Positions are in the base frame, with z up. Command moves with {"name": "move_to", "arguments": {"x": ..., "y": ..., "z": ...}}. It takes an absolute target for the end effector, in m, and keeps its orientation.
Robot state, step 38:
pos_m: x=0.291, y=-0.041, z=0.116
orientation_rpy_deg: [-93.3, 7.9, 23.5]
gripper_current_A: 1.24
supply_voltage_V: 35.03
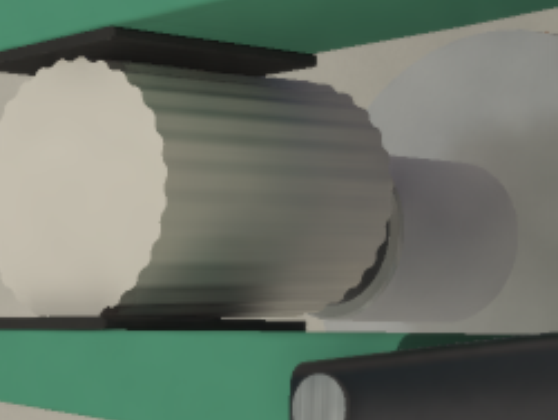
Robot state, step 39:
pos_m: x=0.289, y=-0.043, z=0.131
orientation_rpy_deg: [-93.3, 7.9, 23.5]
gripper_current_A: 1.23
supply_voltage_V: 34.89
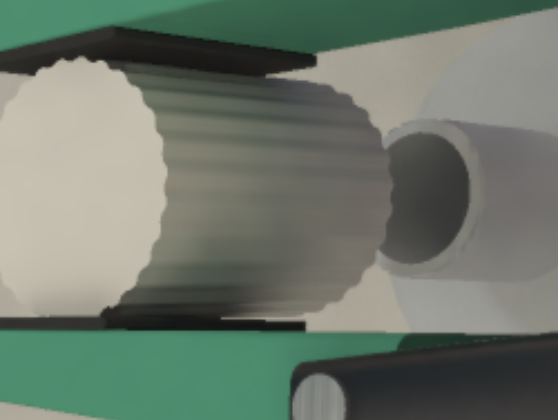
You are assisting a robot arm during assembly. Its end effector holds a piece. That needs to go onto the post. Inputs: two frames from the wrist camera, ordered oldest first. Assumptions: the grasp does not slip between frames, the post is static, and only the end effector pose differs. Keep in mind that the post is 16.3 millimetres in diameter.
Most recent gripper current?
1.23 A
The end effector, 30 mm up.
{"name": "move_to", "arguments": {"x": 0.289, "y": -0.043, "z": 0.161}}
